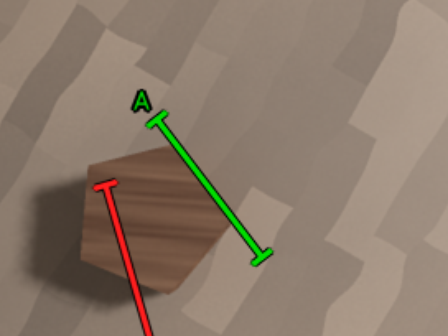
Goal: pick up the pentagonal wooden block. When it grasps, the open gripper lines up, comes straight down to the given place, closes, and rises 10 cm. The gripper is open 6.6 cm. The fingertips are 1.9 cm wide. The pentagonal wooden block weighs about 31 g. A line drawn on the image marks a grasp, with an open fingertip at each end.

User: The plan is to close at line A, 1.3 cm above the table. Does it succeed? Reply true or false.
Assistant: true
